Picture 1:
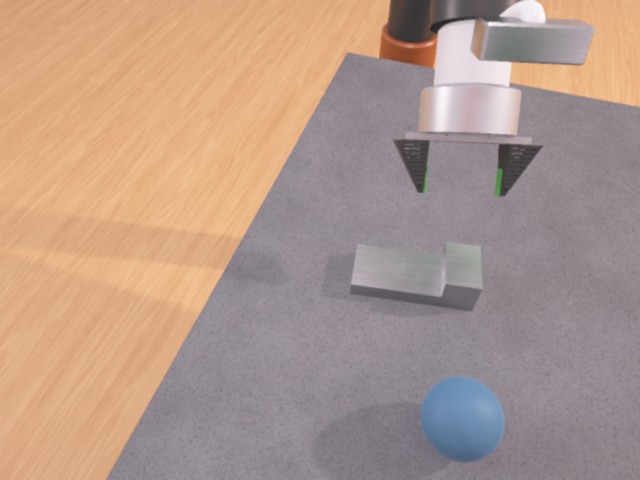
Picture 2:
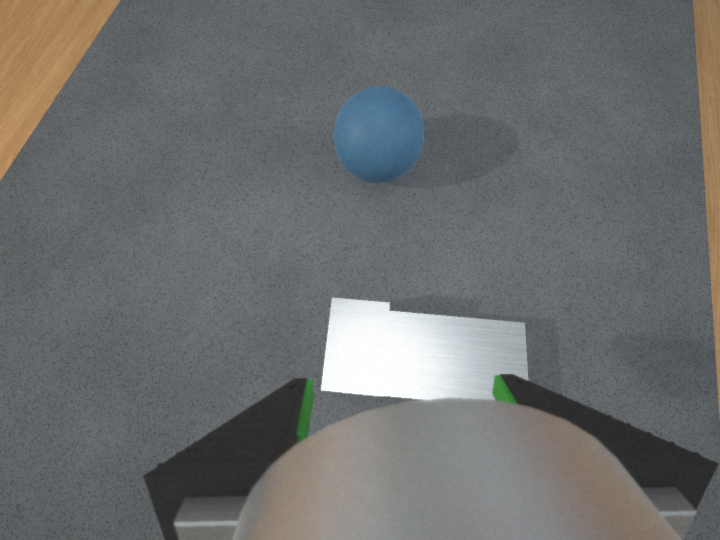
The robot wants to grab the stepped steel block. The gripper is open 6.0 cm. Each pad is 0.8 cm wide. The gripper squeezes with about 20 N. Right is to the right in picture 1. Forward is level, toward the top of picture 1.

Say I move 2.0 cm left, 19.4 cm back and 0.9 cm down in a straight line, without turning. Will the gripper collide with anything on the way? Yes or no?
No
